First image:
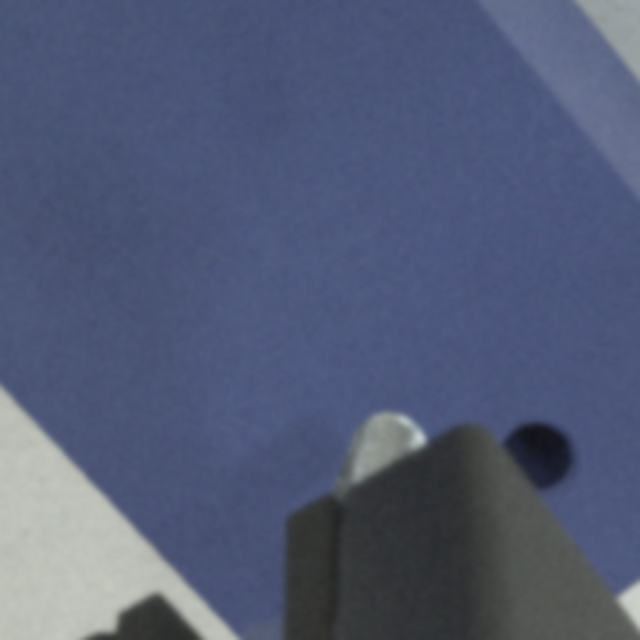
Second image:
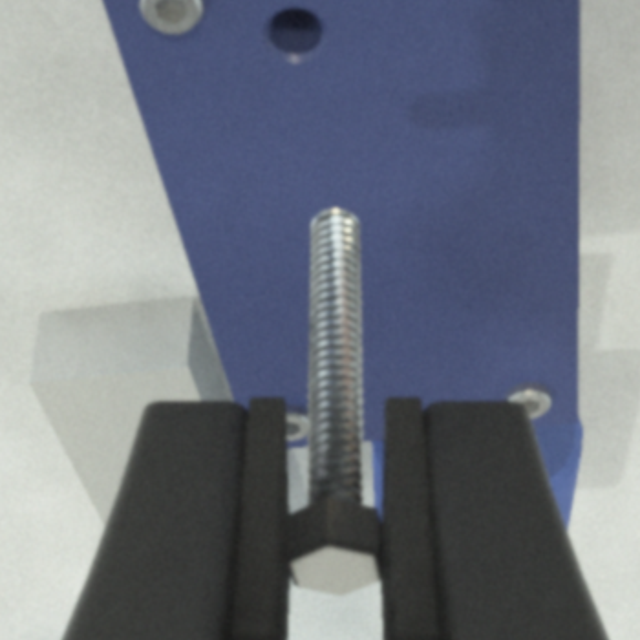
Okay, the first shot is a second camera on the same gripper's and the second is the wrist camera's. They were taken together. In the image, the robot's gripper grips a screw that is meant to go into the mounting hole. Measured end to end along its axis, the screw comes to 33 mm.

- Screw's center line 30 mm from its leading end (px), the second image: [335, 537]
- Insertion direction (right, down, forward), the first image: [0.15, -0.46, 0.87]
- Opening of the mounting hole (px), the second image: [295, 35]
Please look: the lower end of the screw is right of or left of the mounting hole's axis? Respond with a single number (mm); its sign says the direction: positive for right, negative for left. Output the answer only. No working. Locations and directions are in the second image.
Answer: 3
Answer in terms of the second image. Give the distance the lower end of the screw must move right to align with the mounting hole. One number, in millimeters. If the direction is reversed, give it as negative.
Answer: -3
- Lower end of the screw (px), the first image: [389, 445]
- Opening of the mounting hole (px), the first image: [535, 459]
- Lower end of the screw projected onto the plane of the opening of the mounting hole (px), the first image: [416, 371]
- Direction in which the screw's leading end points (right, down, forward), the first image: [0.15, -0.46, 0.88]
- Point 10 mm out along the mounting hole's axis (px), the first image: [524, 522]
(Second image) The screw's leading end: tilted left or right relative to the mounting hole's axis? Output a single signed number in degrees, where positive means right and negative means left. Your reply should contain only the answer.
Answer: 0
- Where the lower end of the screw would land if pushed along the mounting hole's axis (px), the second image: [335, 119]
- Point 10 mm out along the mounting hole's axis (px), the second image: [293, 117]
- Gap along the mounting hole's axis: 13 mm
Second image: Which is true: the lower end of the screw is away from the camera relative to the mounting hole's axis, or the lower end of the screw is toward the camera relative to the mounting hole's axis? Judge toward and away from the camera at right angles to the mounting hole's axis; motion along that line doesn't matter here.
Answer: Away
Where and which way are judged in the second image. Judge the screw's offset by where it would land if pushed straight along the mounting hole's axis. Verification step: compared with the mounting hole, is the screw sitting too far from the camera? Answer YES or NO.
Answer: YES
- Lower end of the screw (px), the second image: [335, 224]
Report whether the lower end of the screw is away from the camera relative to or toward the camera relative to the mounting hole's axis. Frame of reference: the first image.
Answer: Toward
